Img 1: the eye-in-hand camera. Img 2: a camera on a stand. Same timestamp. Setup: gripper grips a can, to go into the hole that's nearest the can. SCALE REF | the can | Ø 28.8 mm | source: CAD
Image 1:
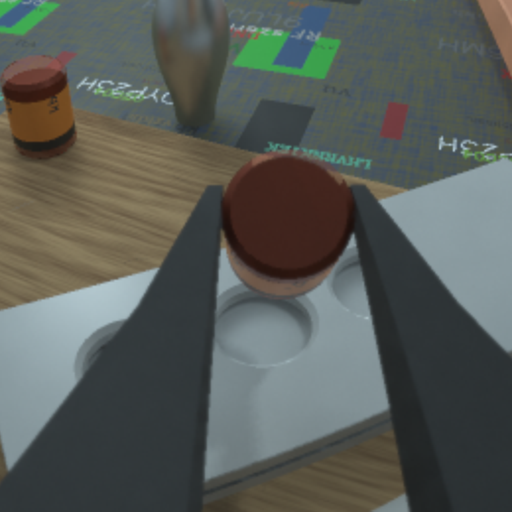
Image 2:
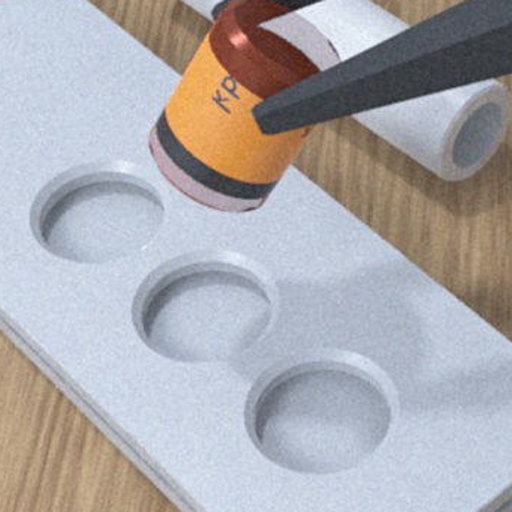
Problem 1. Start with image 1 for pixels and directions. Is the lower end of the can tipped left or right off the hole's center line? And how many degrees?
1° left
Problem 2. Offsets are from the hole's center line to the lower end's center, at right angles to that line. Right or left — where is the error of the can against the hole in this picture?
Right
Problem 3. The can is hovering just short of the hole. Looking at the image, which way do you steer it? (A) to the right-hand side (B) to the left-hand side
B
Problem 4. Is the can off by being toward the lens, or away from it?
Toward the lens, 5.4 mm.
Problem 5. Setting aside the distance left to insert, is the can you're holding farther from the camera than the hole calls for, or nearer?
Nearer
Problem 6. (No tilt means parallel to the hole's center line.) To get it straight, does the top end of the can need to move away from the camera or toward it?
Away
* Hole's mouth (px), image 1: x=262, y=321
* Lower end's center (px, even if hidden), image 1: x=281, y=246
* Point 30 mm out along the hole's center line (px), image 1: x=263, y=252
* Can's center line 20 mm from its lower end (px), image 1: x=285, y=229
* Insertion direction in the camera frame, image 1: [0.00, 0.83, 0.56]
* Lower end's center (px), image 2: x=205, y=171
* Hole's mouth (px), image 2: x=205, y=305
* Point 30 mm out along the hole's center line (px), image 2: x=189, y=217
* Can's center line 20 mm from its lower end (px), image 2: x=248, y=103
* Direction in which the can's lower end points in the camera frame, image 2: [-0.53, 0.67, 0.52]
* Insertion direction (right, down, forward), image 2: [0.00, 0.62, 0.78]
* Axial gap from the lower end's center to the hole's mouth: 37.8 mm
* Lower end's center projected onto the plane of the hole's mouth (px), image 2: x=223, y=284
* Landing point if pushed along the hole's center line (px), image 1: x=278, y=335
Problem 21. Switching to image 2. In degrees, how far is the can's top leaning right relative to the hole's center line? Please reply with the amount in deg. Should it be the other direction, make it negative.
34
